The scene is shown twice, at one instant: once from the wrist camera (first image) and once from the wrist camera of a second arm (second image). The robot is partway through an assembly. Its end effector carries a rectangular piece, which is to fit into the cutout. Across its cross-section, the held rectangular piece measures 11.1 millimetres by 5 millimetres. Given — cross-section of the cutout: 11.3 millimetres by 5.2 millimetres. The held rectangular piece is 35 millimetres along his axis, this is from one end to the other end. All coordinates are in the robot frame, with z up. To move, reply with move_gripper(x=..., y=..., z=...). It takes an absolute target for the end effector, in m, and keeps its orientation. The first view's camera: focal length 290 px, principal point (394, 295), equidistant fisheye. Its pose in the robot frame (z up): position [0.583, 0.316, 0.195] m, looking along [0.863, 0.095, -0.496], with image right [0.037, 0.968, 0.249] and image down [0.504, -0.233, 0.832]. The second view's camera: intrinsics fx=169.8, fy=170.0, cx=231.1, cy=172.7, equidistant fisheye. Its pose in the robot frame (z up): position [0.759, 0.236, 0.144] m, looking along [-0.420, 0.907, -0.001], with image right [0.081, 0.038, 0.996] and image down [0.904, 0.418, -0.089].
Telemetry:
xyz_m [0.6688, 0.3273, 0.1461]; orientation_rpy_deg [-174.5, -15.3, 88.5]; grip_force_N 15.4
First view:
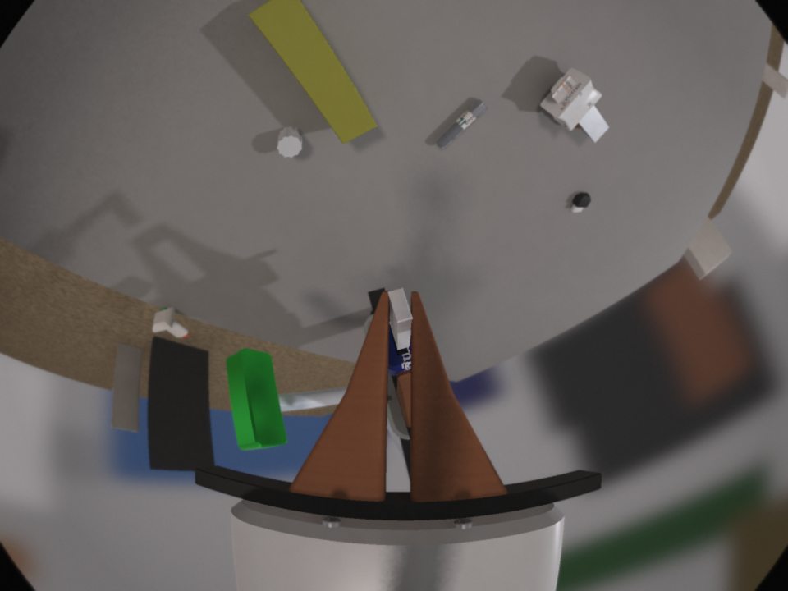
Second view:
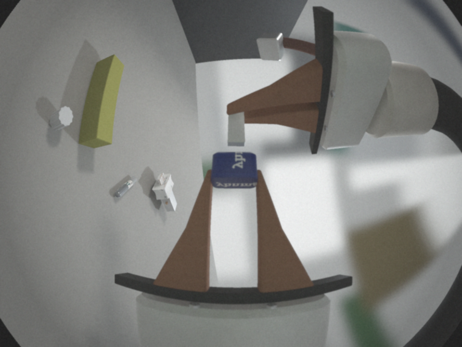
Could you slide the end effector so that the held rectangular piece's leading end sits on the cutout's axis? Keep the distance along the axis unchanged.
move_gripper(x=0.6688, y=0.3273, z=0.1460)
